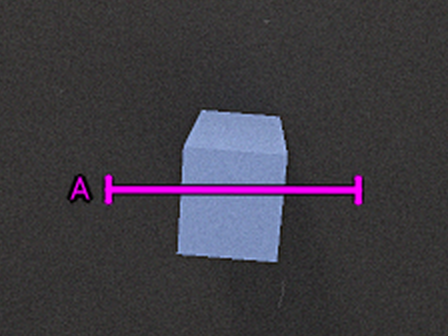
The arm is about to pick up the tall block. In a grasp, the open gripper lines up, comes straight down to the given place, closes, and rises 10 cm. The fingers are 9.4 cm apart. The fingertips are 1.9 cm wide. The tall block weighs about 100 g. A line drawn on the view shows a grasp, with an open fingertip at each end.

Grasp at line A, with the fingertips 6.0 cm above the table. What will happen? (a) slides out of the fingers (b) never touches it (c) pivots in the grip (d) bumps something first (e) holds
e
